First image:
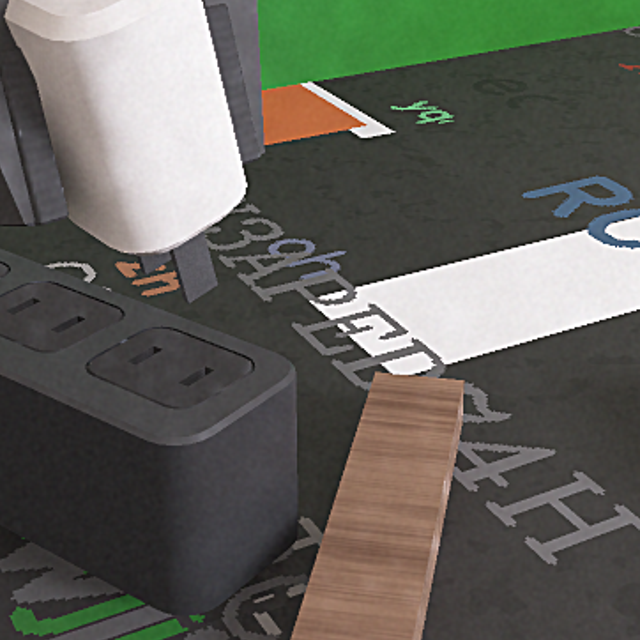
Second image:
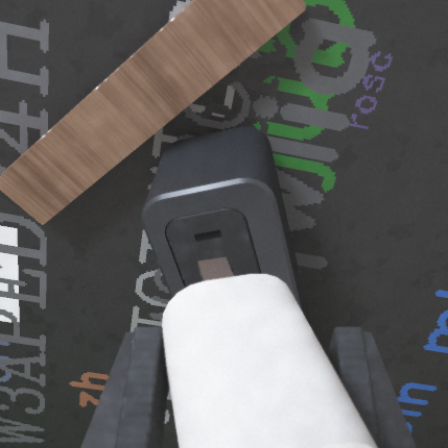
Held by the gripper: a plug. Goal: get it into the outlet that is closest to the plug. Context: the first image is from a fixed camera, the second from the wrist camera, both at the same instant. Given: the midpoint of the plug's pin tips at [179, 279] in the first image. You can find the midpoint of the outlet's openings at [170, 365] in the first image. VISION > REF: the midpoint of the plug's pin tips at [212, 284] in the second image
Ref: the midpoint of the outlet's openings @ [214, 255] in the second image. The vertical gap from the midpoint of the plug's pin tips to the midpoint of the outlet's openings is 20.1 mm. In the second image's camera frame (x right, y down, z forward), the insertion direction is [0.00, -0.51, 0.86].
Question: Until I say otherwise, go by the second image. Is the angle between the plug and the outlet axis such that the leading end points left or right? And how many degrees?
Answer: left, 14.1°
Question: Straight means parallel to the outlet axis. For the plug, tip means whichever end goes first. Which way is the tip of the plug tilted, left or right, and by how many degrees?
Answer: Left, 14.1 degrees
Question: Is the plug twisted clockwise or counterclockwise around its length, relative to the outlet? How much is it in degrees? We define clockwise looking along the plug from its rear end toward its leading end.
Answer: clockwise, 13.0°
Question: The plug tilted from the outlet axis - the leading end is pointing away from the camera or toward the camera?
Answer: away
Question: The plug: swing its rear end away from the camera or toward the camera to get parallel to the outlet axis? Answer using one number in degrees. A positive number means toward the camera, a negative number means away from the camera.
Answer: -4.4
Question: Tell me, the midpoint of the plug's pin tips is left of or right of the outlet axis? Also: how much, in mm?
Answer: right, 0.3 mm
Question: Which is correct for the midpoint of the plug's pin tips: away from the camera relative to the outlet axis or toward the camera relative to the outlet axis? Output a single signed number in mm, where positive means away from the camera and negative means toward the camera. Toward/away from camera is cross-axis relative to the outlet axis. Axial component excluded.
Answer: -6.2
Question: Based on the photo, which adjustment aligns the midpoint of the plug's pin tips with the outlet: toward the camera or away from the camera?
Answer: away
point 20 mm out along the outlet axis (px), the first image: [164, 266]
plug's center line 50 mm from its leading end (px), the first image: [105, 23]
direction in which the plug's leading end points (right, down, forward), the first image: [0.16, 0.80, 0.57]
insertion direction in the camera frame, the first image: [0.00, 0.92, 0.40]
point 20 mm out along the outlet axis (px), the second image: [209, 304]
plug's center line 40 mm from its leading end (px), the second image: [260, 427]
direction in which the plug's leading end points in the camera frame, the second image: [-0.25, -0.45, 0.86]
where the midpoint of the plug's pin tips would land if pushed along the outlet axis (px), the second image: [217, 236]
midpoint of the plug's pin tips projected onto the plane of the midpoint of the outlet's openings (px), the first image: [184, 380]
